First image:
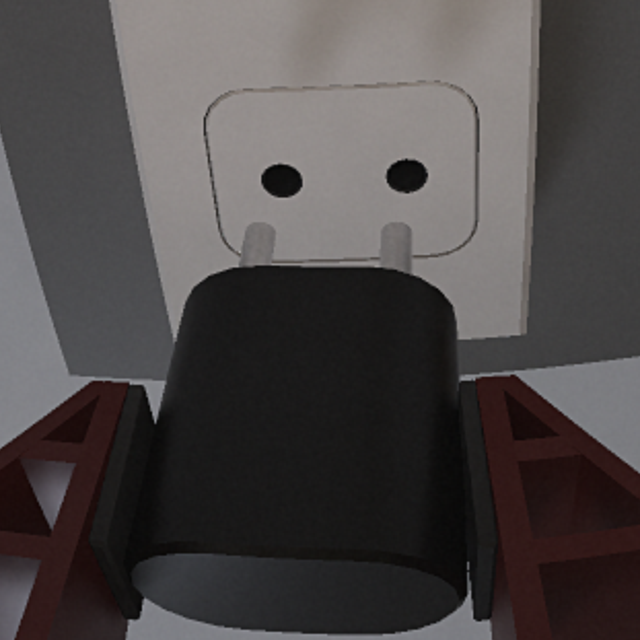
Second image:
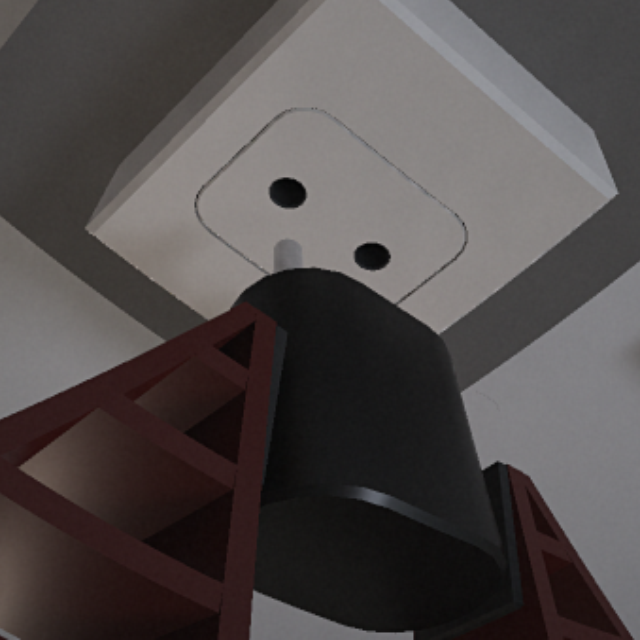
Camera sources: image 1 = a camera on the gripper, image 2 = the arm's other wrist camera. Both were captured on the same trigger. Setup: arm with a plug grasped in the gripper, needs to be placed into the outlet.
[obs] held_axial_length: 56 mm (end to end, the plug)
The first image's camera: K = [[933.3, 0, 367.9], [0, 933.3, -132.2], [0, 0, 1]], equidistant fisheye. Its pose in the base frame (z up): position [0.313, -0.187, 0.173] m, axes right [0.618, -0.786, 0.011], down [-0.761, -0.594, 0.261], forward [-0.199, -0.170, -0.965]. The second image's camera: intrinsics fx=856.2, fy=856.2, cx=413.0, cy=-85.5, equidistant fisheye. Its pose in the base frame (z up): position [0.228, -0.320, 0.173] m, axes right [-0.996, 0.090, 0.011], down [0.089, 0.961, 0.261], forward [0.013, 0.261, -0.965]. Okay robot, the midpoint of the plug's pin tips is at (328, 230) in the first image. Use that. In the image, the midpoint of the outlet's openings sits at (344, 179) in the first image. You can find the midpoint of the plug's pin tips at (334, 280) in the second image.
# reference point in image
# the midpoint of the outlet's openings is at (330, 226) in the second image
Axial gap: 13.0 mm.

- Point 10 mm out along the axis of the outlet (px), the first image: (343, 217)
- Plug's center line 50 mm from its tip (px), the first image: (297, 551)
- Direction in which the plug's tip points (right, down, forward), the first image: [0.03, -0.38, 0.92]
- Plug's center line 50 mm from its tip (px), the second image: (360, 532)
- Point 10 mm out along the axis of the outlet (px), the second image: (326, 262)
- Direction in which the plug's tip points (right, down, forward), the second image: [-0.13, -0.21, 0.97]
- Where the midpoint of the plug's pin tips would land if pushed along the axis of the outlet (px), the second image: (339, 232)
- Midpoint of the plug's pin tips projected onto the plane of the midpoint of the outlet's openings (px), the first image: (330, 179)
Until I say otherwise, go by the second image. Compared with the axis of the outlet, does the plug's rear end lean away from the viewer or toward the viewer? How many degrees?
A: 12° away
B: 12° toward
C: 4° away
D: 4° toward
D
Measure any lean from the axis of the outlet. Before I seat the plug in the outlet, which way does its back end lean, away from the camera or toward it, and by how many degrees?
Toward the camera, by 4 degrees.
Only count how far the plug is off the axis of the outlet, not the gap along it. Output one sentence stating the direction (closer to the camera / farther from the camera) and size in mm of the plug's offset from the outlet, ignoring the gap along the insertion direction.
The plug is 1 mm farther from the camera.
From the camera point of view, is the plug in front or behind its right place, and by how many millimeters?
Behind, 1 mm
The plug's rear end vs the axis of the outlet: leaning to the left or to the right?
Right
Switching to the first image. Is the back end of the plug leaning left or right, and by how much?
Left, 2°
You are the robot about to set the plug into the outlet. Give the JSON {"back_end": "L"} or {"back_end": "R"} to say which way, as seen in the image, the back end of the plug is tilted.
{"back_end": "L"}
